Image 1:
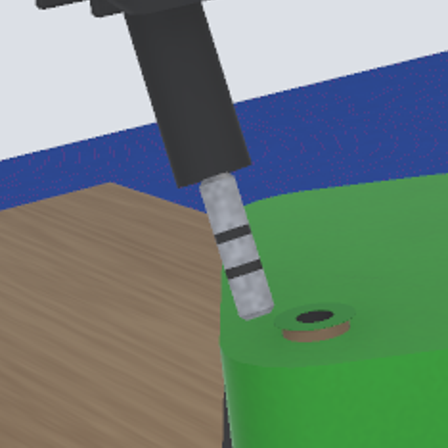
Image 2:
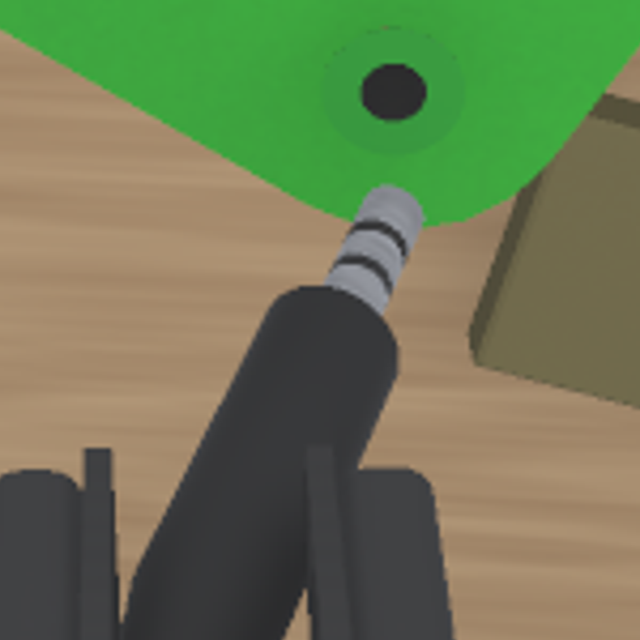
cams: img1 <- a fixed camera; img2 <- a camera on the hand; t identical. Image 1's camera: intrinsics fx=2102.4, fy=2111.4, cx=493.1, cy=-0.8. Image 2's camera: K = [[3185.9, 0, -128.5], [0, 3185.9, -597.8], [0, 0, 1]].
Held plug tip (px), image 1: [258, 316]
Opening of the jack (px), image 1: [314, 316]
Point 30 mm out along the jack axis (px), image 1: [279, 15]
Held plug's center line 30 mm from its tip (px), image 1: [165, 18]
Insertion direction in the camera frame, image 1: [0.10, 0.98, 0.17]
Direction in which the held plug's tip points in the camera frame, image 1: [0.31, 0.95, -0.07]
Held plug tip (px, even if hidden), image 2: [395, 208]
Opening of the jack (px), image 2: [393, 92]
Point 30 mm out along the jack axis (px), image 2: [443, 410]
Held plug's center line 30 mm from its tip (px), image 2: [243, 532]
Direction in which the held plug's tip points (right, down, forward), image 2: [0.39, -0.31, 0.87]
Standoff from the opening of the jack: 2 mm
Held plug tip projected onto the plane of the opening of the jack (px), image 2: [392, 190]
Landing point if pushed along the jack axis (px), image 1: [260, 335]
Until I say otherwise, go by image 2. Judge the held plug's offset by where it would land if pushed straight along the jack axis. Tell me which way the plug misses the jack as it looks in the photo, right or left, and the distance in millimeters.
Left, 1 millimeter
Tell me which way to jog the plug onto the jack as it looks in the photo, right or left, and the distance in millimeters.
Right, 1 millimeter
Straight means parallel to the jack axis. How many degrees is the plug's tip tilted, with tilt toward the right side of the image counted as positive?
19°
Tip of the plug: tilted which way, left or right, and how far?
19° to the right
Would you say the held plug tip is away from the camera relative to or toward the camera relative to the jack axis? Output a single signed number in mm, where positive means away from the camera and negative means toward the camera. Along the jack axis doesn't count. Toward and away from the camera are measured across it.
6
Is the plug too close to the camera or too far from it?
Too far
